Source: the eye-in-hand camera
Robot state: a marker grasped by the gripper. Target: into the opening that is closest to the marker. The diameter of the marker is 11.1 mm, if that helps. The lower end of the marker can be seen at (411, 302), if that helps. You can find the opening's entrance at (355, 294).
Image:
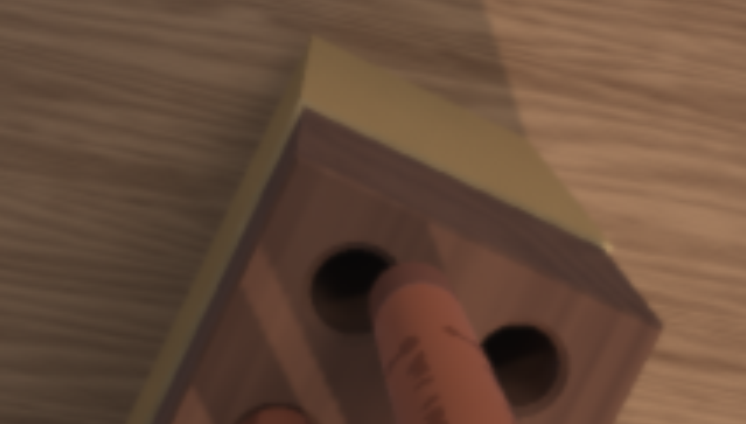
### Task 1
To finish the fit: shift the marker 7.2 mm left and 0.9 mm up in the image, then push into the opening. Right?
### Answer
Not yet. Tilt the marker's rear end 2° left, pivoting on its leading end. Then make that move, and slide it straight in.
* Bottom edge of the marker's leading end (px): (412, 336)
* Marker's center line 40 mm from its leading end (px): (444, 393)
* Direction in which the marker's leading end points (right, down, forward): [-0.17, -0.19, 0.97]
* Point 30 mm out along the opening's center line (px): (358, 358)
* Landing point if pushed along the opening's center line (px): (411, 299)
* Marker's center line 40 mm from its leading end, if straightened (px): (428, 395)
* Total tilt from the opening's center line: 2°
